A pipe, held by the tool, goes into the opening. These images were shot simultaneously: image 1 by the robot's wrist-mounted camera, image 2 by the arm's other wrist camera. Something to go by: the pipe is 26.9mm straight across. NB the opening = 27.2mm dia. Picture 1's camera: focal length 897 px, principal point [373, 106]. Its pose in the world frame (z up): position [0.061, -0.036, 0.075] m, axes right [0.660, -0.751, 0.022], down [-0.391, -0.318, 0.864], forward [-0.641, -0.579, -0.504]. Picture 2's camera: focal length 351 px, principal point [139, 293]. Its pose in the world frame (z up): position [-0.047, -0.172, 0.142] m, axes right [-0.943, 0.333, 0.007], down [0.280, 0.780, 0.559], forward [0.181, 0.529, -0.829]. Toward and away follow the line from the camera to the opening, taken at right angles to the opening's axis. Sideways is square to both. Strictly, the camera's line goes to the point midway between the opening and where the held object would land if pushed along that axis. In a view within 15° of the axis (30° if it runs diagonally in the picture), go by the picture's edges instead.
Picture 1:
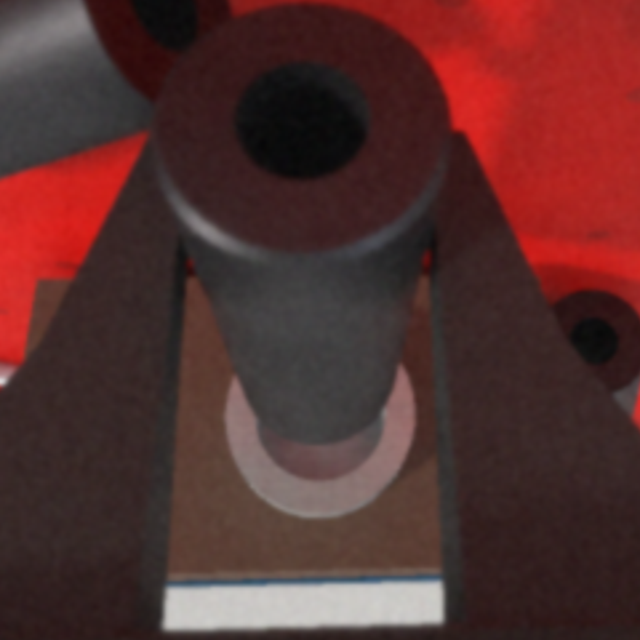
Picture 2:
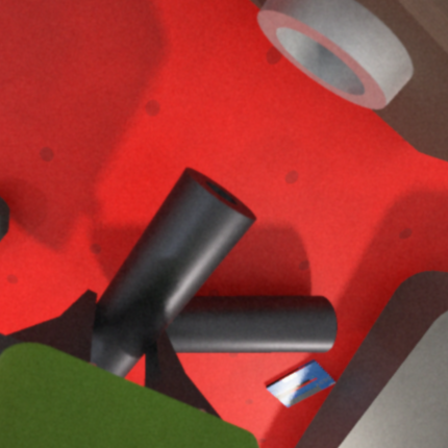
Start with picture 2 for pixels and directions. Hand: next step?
It's lined up and straight, so push it straight in.
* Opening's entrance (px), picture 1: [320, 410]
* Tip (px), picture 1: [318, 362]
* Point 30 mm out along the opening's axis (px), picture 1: [319, 375]
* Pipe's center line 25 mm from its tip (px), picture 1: [315, 318]
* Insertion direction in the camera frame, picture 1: [-0.04, 0.50, 0.86]
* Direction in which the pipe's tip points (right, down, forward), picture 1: [-0.04, 0.50, 0.86]
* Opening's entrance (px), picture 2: [319, 62]
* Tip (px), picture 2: [221, 193]
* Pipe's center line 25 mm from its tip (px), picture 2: [175, 255]
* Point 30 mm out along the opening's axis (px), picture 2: [240, 167]
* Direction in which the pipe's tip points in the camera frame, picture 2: [0.52, -0.71, -0.47]
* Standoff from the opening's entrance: 39.0 mm
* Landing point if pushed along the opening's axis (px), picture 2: [319, 63]
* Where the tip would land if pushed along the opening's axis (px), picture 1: [320, 410]
